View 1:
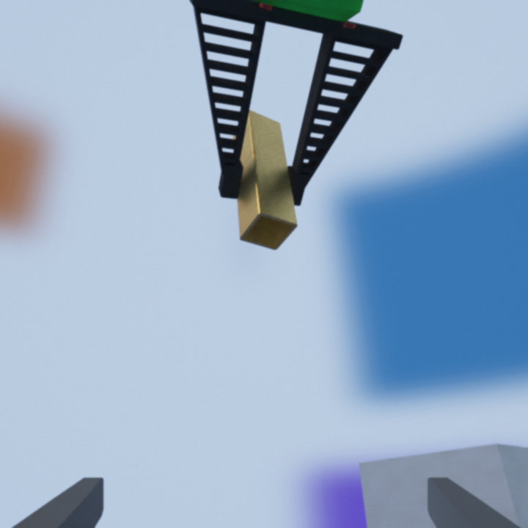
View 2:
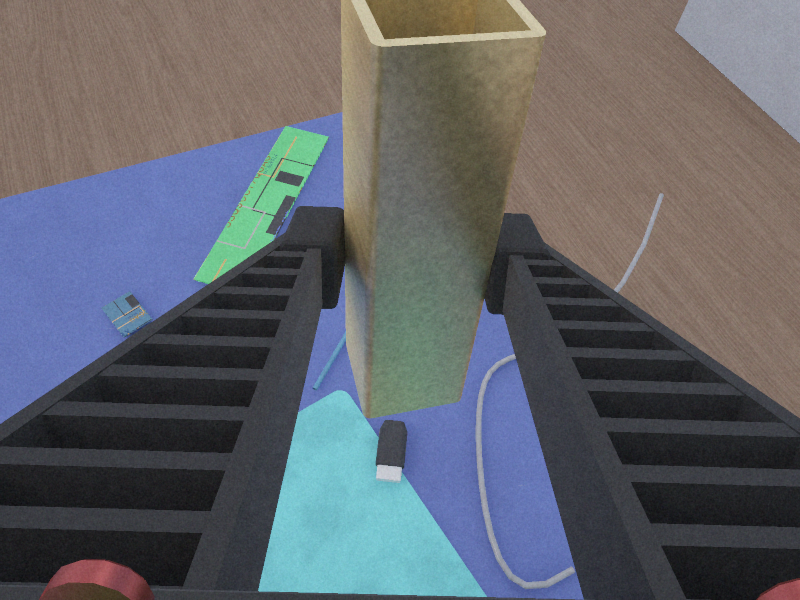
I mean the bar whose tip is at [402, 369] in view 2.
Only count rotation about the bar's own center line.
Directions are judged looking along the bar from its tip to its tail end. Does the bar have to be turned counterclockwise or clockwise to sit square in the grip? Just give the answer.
Counterclockwise
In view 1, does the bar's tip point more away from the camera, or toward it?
Toward
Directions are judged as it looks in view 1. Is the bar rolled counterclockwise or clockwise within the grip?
Clockwise
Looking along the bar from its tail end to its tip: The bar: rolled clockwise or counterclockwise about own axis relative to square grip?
Counterclockwise
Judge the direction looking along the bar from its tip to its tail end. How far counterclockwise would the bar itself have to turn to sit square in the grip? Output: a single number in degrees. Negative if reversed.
15
